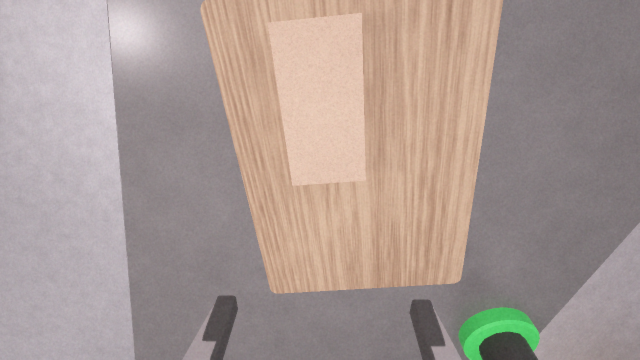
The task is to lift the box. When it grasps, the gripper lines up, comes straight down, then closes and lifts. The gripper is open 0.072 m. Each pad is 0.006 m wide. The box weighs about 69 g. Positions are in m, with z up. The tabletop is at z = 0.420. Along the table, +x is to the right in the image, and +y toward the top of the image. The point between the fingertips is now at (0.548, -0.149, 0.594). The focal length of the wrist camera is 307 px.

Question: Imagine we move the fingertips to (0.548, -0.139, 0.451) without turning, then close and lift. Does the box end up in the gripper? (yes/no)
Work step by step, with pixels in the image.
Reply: Open fingertips: (282, 149) and (371, 150)
Their height above the table: 0.031 m
Way in: clear.
The fingers overlap it by 0.005 m from their tips.
Width at the pads: 0.062 m
Once gripped, the pads press on it about 5° from head-on.
Weight: about 69 g
Center of mass: (322, 104), 0.034 m horizontally from the middle of where it's gripped
The pads can hold that.
Answer: yes
